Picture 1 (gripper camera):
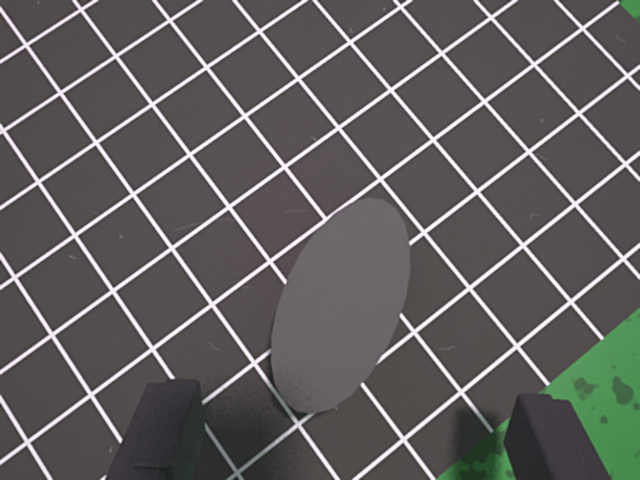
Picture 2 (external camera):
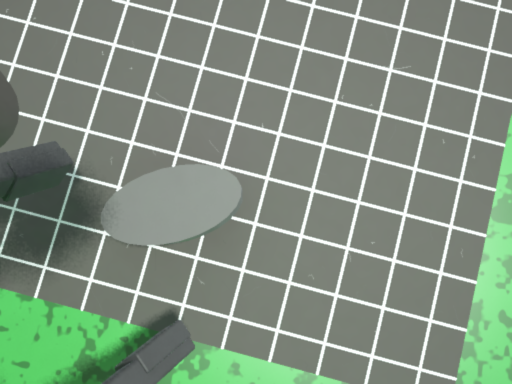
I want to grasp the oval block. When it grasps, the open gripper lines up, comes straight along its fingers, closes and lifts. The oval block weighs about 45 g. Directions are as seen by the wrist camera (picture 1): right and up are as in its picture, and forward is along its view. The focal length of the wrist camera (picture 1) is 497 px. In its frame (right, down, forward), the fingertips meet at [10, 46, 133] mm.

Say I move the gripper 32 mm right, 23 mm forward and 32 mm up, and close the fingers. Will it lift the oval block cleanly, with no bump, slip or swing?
No

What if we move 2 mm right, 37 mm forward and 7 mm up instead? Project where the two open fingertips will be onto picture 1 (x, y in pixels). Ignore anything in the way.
[234, 350] and [474, 360]

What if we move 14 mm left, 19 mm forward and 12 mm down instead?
[171, 424] and [439, 436]

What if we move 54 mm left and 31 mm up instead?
[0, 288] and [305, 300]

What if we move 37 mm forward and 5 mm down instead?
[228, 385] and [468, 395]

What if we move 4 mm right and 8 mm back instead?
[209, 416] and [535, 430]

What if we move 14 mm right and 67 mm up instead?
[254, 154] and [560, 166]

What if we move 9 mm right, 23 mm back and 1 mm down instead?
[218, 445] and [589, 461]
